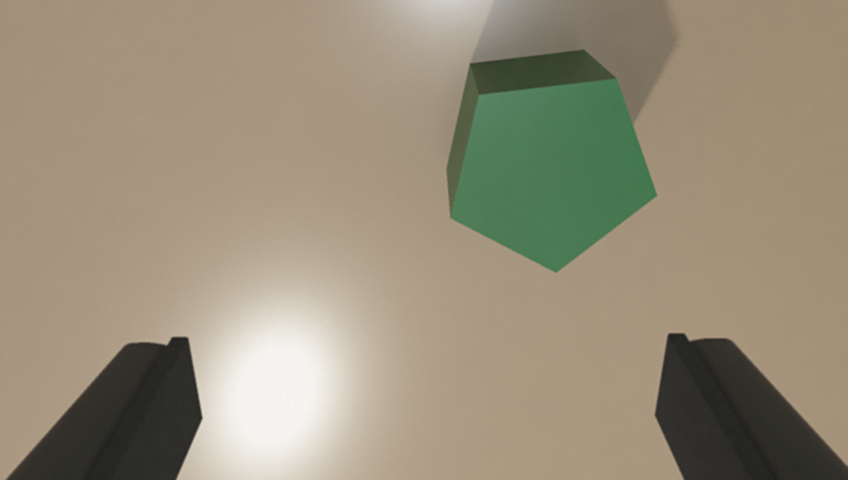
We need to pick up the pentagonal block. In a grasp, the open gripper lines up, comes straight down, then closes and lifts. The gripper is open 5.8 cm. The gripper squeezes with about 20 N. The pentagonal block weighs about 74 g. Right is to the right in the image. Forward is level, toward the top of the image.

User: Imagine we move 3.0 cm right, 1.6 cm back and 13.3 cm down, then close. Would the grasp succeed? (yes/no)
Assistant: no

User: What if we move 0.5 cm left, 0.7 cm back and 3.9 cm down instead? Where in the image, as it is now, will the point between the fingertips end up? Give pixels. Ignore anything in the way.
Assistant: (397, 277)

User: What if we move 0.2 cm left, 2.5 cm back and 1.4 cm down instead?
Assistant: (413, 455)
